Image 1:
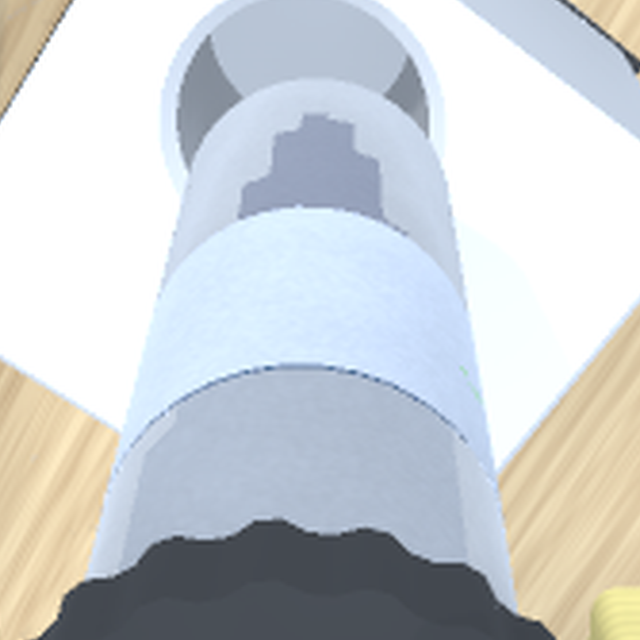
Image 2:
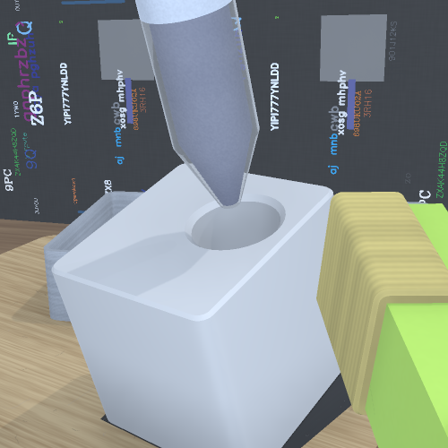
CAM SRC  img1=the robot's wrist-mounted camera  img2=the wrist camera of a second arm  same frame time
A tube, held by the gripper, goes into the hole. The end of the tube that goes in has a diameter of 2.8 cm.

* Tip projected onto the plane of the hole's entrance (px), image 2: [234, 223]
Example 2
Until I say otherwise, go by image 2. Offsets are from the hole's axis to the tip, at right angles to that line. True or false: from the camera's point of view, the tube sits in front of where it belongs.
True
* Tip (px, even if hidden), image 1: [320, 148]
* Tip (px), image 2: [230, 203]
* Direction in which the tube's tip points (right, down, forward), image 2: [0.24, 0.83, 0.50]
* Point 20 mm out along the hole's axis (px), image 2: [223, 169]
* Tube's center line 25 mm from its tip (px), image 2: [215, 136]
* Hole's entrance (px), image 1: [303, 130]
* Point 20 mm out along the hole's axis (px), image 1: [299, 179]
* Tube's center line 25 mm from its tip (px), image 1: [317, 214]
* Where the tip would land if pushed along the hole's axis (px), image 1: [321, 129]
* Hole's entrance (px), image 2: [234, 220]
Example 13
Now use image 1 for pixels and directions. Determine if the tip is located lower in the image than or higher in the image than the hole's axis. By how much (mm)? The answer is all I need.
Higher, 0.2 mm
